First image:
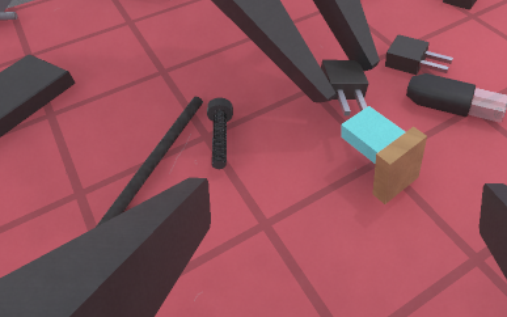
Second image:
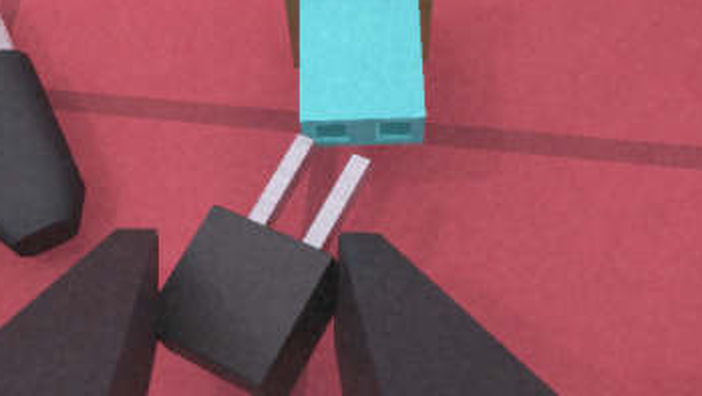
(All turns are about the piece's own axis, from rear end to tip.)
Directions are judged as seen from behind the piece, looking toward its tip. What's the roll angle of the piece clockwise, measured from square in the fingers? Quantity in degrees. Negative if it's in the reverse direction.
-20
